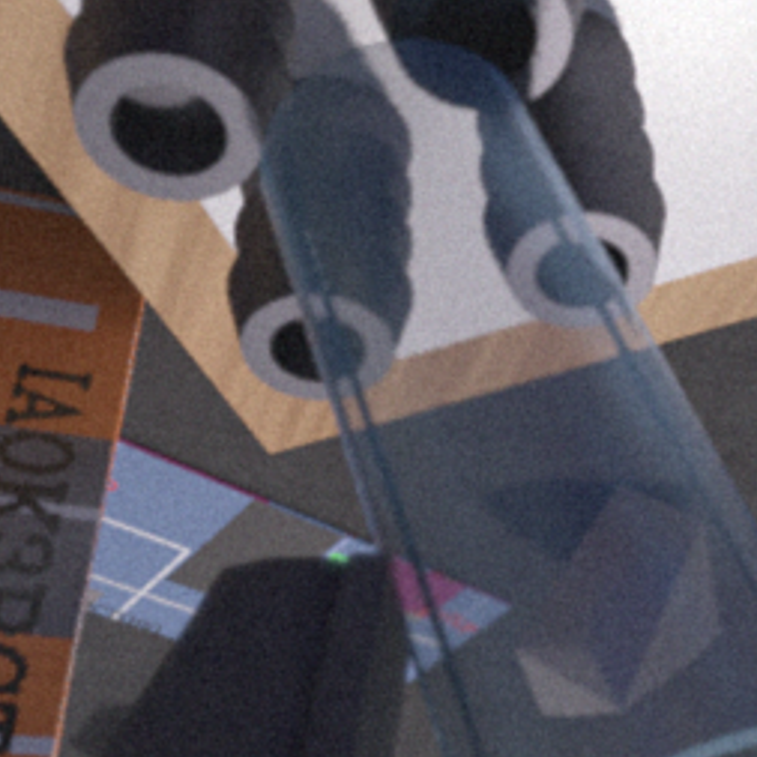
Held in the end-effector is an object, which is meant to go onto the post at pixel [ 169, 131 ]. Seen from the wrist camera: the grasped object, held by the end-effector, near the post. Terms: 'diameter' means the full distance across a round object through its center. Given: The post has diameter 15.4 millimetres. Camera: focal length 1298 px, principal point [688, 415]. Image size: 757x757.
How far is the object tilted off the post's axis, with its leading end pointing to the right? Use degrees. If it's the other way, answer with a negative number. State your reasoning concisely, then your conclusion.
Leading end at [398, 158]
30 mm back along its center line: [533, 470]
If it were straight, that would be at [397, 491]
The difference has a component of 132.3 px to the right
At about 18.2 px/mm, that's 132.3 / 18.2 = 7.3 mm
Its tail end leans asin(7.3 / 30) = 14° that way, so its leading end points to the left
Final answer: -14
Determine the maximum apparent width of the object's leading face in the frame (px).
272 px
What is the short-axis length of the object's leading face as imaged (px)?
221 px
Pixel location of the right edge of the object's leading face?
[524, 160]
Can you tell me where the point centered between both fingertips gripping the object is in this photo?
[628, 593]
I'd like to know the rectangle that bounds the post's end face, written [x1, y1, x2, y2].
[73, 54, 261, 201]
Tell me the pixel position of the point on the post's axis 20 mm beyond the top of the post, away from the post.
[128, 334]
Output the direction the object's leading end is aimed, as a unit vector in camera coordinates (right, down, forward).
[-0.39, -0.70, 0.60]
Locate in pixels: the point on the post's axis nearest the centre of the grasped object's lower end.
[165, 152]
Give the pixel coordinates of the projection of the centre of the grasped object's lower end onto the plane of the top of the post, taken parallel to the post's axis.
[398, 137]
